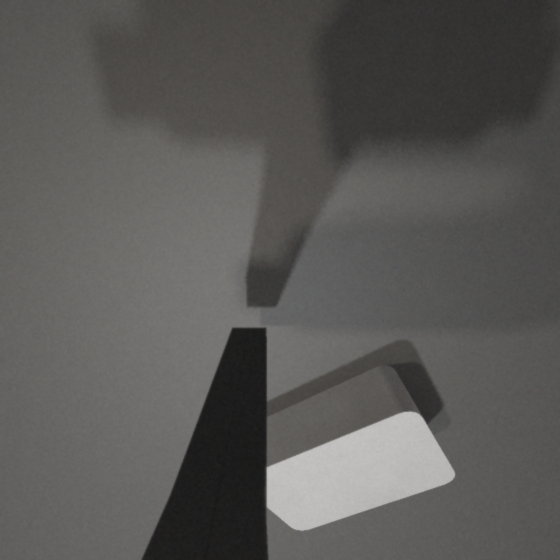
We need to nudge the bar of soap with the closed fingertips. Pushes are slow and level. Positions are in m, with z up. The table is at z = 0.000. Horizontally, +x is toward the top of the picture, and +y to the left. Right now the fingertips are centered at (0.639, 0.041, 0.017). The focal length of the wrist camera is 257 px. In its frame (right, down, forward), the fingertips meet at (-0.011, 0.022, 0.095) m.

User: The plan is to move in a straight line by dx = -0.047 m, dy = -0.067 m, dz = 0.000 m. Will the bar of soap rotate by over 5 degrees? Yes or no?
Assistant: Yes

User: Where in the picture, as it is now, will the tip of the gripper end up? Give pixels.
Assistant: (405, 426)

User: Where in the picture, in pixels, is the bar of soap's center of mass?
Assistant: (341, 451)

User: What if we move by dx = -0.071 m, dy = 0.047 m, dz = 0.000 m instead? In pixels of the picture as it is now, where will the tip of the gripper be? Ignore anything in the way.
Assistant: (160, 461)

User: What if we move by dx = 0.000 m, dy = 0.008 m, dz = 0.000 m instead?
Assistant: (229, 340)

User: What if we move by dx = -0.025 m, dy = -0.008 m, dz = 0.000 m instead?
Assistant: (273, 390)

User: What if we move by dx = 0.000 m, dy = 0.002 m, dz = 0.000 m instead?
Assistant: (244, 340)
